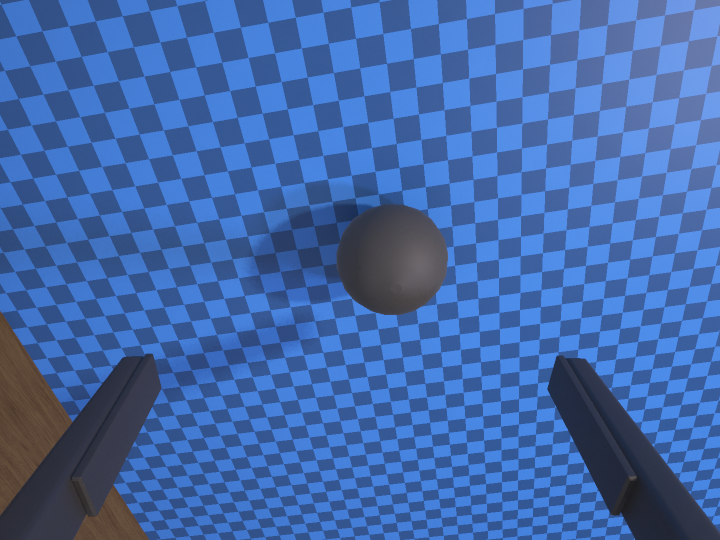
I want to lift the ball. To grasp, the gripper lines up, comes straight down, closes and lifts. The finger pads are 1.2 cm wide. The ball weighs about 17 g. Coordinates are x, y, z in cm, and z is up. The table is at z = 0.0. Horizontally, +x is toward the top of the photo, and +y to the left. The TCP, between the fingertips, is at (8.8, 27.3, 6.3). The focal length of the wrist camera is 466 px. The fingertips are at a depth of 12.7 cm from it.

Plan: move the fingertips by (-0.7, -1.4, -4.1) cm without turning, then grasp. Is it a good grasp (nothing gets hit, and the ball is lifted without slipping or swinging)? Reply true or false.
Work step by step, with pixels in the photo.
Open fingertips: (242, 307) and (542, 308)
Their height above the table: 2.3 cm
Way in: clear.
The fingers overlap it by 1.2 cm from their tips.
They meet a corner or a slope.
That's too steep for friction to hold.
Answer: false
